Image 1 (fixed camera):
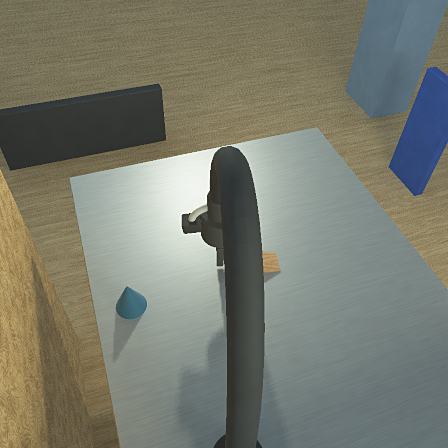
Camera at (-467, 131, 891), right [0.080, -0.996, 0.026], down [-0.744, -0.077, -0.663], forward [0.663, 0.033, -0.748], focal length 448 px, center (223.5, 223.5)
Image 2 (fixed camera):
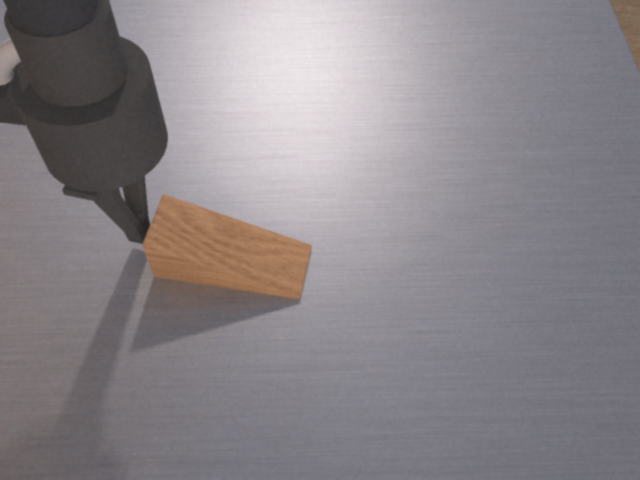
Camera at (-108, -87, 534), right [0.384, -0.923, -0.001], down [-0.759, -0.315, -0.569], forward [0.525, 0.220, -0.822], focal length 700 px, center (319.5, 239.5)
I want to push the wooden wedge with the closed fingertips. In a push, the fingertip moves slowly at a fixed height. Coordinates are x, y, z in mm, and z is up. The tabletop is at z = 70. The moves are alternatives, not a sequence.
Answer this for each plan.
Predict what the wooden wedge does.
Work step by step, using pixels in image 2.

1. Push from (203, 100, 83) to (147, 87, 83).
Center of mass: (210, 248)
Path: (256, 193) to (239, 251)
Looking along the push, its line passes 22 mm left of the center of mass.
Pushing on the left turns it clockwise.
Answer: It slides, and turns clockwise by about 30° (seen from above).

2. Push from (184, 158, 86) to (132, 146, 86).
Center of mass: (210, 248)
Path: (182, 187) to (162, 240)
Looking along the push, its line passes 38 mm right of the center of mass.
Pushing on the right turns it counterclockwise.
Answer: It slides, and turns counterclockwise by about 30° (seen from above).

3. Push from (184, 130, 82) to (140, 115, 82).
Center of mass: (210, 248)
Path: (213, 200) to (203, 247)
Looking along the push, its line passes 6 mm right of the center of mass.
Pushing on the right turns it counterclockwise.
Answer: It slides, and turns counterclockwise by about 10° (seen from above).

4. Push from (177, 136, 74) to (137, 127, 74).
Center of mass: (210, 248)
Path: (204, 210) to (190, 251)
Looking along the push, its line passes 18 mm right of the center of mass.
Pushing on the right turns it counterclockwise.
Answer: It slides, and turns counterclockwise by about 30° (seen from above).

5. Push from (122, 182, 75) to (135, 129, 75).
Center of mass: (210, 248)
Path: (119, 243) to (186, 252)
The line of the push goes through the center of mass.
That leaves almost no lever to turn it.
Answer: It slides along with almost no turn.

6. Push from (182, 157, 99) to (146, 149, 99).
Center of mass: (210, 248)
Path: (179, 179) to (165, 216)
Looking along the push, its line passes 38 mm right of the center of mass.
Pushing on the right turns it counterclockwise.
Answer: It slides, and turns counterclockwise by about 15° (seen from above).
